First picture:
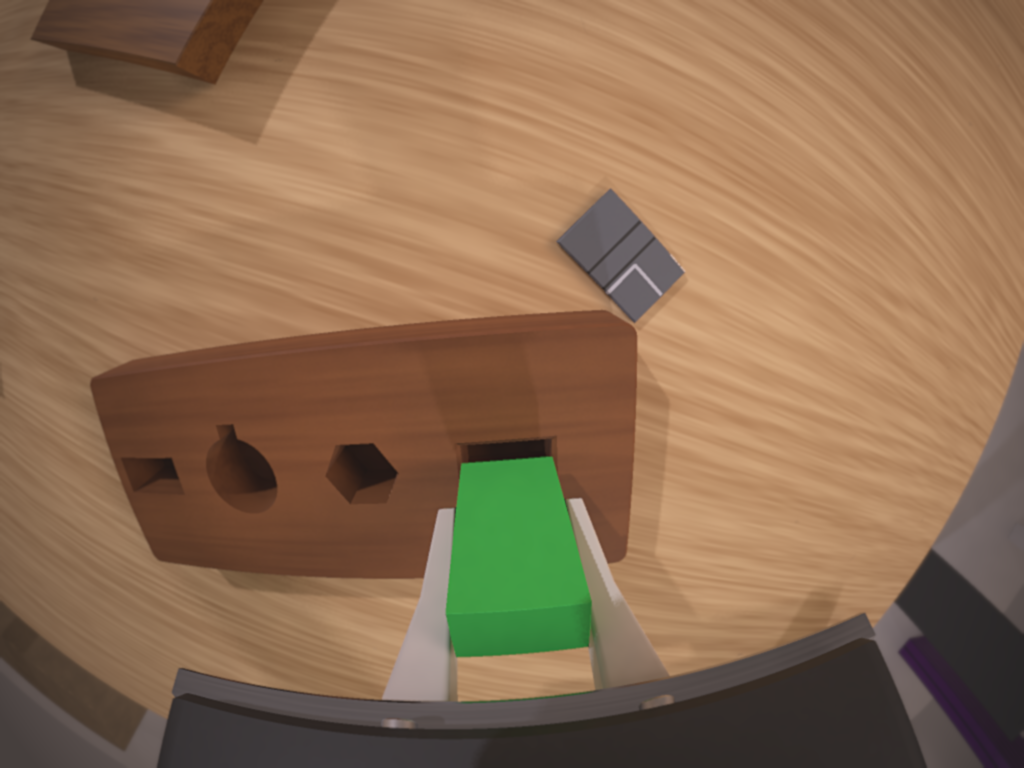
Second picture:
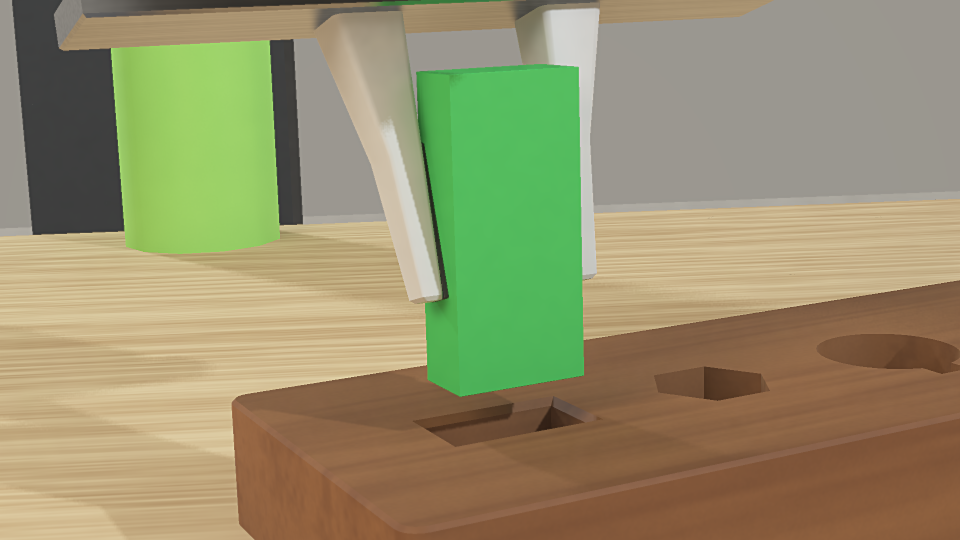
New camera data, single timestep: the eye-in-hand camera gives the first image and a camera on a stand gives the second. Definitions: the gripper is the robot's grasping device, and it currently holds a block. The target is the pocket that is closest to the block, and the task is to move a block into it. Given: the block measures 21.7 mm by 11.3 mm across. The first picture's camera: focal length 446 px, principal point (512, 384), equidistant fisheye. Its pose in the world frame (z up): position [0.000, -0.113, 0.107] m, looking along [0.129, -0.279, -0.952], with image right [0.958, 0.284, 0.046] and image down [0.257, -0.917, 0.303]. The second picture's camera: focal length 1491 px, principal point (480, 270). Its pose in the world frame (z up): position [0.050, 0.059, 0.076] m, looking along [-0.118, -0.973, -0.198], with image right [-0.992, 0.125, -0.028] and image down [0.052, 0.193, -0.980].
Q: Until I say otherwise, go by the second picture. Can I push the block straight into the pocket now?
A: Yes. It's lined up and straight, so push it straight in.
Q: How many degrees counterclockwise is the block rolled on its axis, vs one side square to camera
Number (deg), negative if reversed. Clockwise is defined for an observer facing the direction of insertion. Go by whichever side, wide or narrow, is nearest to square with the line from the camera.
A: 28
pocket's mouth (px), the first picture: (507, 466)
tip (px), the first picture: (508, 480)
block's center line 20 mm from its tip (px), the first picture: (512, 529)
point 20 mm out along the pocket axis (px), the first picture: (511, 509)
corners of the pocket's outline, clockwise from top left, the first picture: (459, 447), (552, 440), (553, 484), (465, 491)
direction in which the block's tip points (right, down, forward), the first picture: [-0.05, -0.31, 0.95]
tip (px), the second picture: (505, 378)
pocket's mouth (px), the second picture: (507, 420)
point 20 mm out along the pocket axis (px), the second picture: (503, 295)
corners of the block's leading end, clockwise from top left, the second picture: (427, 380), (547, 360), (584, 375), (460, 397)
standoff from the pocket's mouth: 6.8 mm
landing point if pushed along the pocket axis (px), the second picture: (506, 419)
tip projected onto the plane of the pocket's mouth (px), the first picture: (507, 467)
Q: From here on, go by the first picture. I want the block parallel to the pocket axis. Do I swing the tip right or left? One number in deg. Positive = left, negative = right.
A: 0
